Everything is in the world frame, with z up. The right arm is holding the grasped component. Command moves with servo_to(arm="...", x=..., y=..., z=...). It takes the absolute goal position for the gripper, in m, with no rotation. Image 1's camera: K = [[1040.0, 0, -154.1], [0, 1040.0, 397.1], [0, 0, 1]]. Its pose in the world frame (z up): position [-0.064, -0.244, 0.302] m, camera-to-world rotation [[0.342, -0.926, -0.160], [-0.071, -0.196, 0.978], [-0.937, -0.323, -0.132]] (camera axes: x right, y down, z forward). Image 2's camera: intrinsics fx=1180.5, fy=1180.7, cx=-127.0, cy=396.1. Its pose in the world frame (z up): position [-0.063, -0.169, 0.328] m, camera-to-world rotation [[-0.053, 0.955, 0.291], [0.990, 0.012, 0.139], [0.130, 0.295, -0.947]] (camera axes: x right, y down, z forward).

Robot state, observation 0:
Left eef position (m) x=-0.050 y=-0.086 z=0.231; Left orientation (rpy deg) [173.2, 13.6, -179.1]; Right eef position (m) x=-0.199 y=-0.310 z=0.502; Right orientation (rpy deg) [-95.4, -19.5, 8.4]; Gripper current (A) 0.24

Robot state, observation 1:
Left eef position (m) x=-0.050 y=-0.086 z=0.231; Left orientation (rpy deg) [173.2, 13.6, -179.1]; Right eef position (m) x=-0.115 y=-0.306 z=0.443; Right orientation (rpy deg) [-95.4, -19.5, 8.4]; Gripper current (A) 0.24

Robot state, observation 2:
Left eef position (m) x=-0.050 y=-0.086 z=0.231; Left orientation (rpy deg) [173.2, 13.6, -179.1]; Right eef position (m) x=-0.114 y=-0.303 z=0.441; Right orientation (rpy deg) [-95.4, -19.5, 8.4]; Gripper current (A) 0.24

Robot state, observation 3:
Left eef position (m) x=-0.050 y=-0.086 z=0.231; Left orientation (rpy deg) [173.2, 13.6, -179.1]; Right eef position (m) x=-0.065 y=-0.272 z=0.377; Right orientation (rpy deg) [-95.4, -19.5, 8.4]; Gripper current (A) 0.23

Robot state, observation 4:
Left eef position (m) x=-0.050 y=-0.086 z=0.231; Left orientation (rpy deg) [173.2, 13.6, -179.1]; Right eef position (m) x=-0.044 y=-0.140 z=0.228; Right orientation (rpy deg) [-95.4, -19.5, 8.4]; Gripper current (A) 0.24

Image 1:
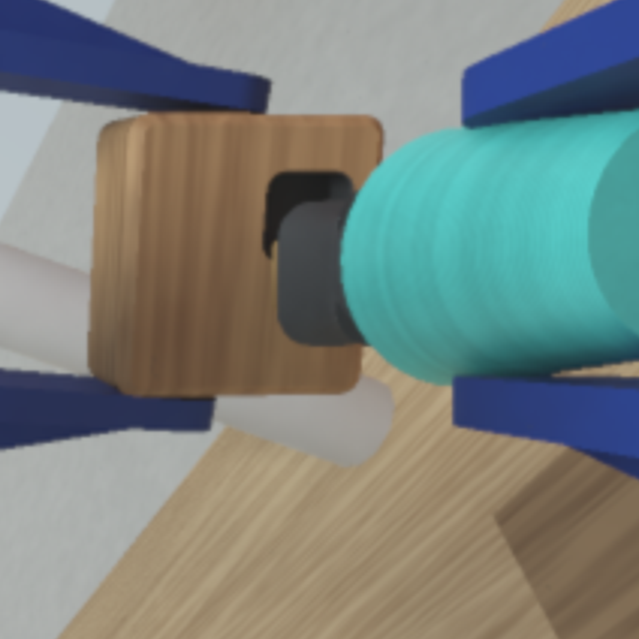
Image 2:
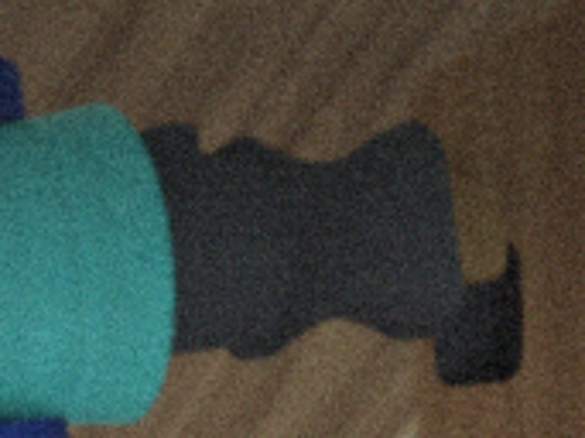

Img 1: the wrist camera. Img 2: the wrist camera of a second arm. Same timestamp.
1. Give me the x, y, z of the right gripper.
x=-0.044 y=-0.140 z=0.228
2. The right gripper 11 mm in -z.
servo_to(arm="right", x=-0.044, y=-0.140, z=0.217)
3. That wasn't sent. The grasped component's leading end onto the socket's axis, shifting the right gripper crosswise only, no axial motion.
servo_to(arm="right", x=-0.036, y=-0.140, z=0.231)
